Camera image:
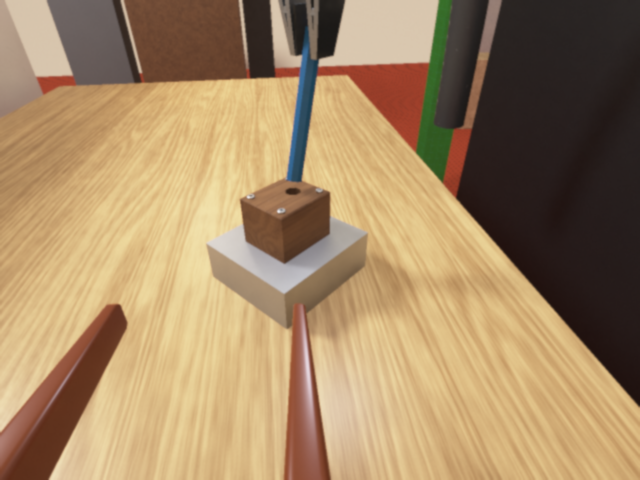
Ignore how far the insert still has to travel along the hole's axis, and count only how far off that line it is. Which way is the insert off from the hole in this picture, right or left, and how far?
Right, 1.1 mm
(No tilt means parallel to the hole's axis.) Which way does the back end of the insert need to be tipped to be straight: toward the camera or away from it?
The back end needs to be tipped toward the camera.
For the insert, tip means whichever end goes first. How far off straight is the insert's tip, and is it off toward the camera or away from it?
11°, toward the camera
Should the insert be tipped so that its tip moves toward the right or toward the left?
Its tip should move toward the right.
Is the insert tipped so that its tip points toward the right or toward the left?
Its tip points toward the left.
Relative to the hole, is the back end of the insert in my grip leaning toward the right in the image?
Yes
